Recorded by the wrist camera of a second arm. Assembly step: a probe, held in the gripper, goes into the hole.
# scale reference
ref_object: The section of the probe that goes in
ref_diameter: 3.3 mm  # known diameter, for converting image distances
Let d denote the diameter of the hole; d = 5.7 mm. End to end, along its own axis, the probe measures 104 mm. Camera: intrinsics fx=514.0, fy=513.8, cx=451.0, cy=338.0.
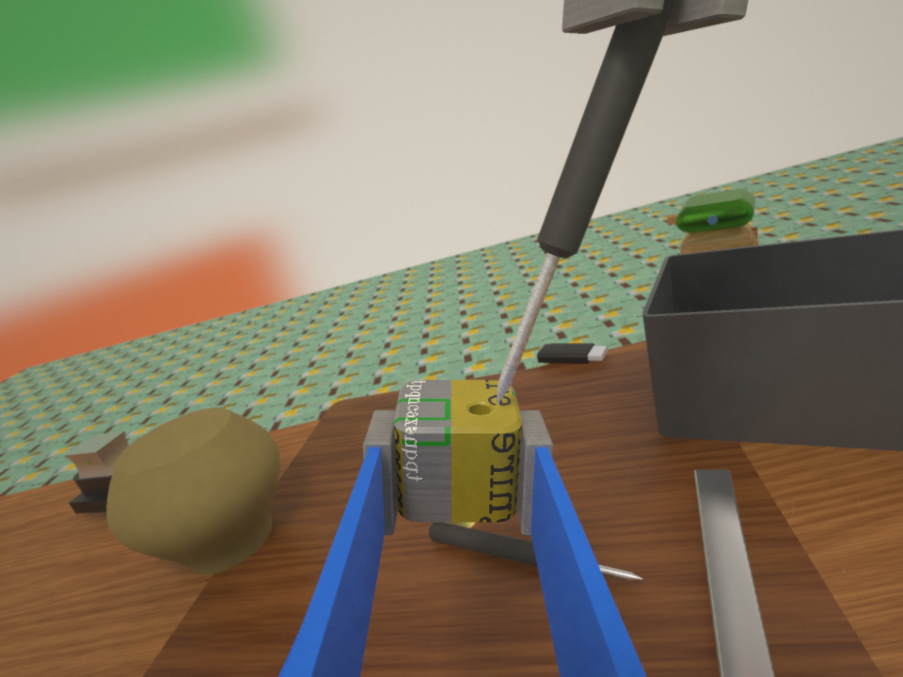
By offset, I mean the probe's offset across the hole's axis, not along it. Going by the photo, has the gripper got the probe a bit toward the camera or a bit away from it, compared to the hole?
A bit toward the camera, 1.3 mm.
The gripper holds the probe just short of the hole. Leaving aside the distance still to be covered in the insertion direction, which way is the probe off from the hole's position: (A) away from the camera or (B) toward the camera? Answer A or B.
B
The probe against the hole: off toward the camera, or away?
toward the camera
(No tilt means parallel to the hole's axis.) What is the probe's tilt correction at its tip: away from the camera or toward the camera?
The tip needs 7° away from the camera.
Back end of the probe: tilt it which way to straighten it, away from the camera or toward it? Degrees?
Toward the camera, 7°
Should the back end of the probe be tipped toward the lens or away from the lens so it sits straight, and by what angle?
Toward the lens, 7°
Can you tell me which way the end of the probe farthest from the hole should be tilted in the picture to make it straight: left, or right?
Left
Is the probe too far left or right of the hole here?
right
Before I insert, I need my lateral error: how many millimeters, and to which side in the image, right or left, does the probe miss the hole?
4.5 mm, right
